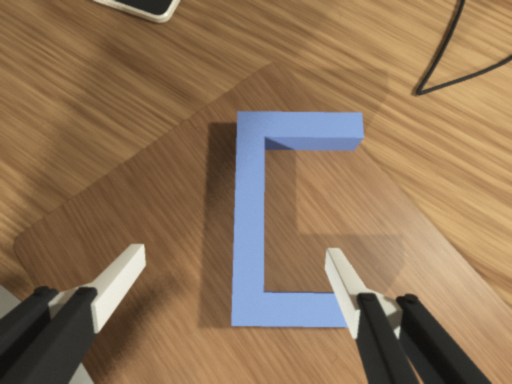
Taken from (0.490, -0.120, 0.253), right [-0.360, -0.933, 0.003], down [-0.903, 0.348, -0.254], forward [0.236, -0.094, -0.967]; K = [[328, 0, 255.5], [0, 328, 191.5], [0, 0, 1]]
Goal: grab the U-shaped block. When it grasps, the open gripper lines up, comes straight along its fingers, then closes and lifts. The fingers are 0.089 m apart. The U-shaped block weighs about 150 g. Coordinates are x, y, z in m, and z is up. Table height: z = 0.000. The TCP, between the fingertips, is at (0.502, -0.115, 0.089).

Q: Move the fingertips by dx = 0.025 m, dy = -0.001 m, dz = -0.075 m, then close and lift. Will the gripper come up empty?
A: No
